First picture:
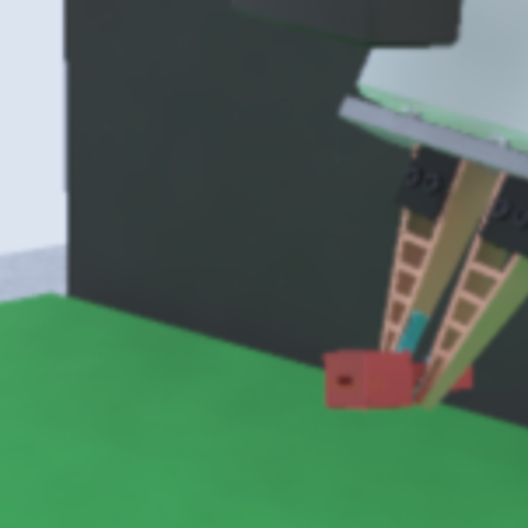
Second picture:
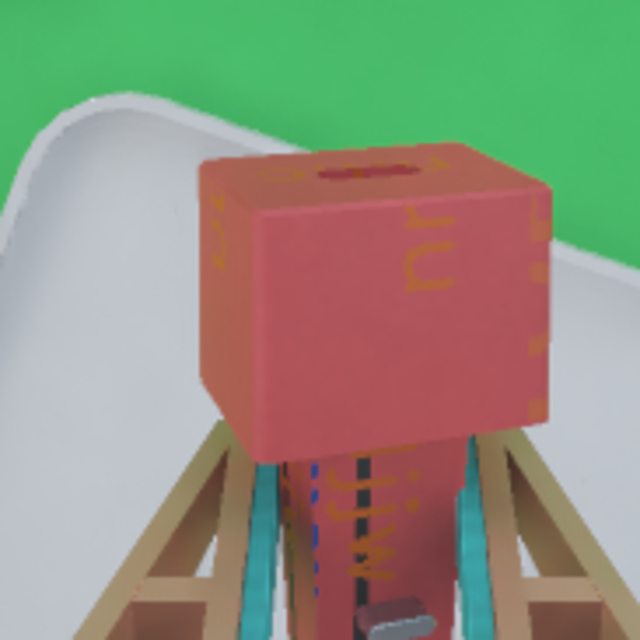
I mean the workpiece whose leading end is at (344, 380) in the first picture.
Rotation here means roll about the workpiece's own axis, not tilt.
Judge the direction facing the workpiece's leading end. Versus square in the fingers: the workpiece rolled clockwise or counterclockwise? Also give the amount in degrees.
20 degrees counterclockwise
